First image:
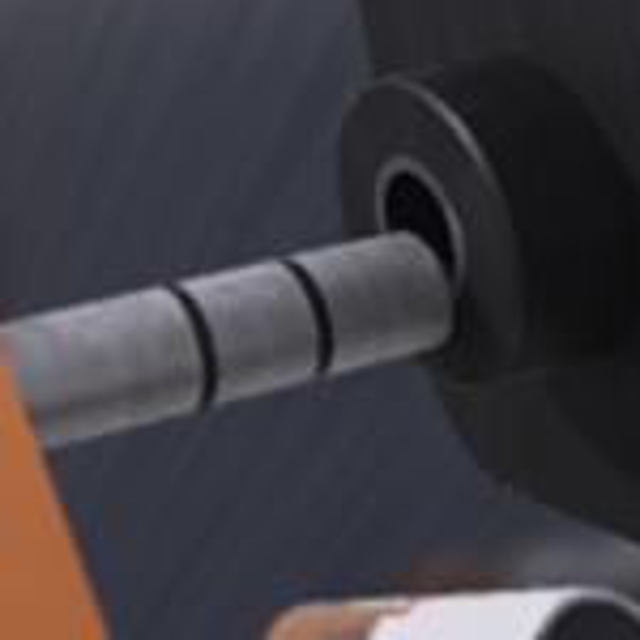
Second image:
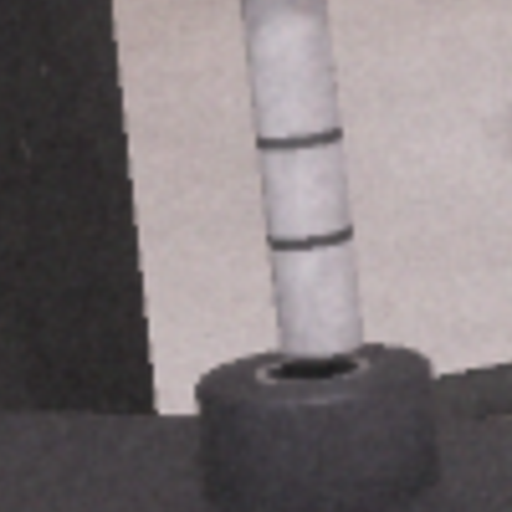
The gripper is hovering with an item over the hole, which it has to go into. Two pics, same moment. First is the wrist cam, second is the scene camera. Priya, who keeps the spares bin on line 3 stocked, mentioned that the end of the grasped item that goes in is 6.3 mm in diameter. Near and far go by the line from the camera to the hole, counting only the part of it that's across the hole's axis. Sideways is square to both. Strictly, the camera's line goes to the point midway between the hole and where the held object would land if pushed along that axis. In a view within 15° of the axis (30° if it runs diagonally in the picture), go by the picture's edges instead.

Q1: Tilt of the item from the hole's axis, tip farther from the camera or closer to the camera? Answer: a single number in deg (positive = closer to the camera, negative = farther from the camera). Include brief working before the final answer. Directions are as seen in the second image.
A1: If it were straight, the item would be seen about 77° from end-on
It's seen about 77° from end-on
Its tail end leans 77 - 77 = 0°
=> 0

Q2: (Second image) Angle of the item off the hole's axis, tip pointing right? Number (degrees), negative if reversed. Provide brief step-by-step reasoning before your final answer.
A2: Tip at (323, 358)
20 mm back along its center line: (294, 95)
If it were straight, that would be at (298, 95)
The difference has a component of 4.1 px left
At about 13.69 px/mm, that's 4.1 / 13.69 = 0.3 mm
Its tail end leans asin(0.3 / 20) = 1° that way, so its tip points right
=> 1

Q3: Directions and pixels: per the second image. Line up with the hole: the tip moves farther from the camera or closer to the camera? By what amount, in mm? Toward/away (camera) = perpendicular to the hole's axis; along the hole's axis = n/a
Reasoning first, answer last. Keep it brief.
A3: The second image: tip at (323, 358), hole at (312, 370)
The first image: tip at (430, 285), hole at (419, 231)
Let g be the gap along the axis, d the offset away from the second image's camera, and s the offset to the right in the second image
s ≈ 0.9 mm
In the second image it looks 0.8 mm out along the axis: 0.97 g + 0.23 d = 0.8
In the first image it looks 3.0 mm across the axis (down is positive): 0.98 d + 0.18 s = 3.0
Solving: g = 0.1 mm, d = 2.9 mm
=> 2.9 mm closer
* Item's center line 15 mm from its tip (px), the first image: (211, 339)
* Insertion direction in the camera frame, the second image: [0.12, 0.96, 0.25]
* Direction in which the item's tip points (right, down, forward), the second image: [0.14, 0.96, 0.25]
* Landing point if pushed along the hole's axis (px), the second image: (324, 360)
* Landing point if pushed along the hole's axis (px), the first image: (432, 284)
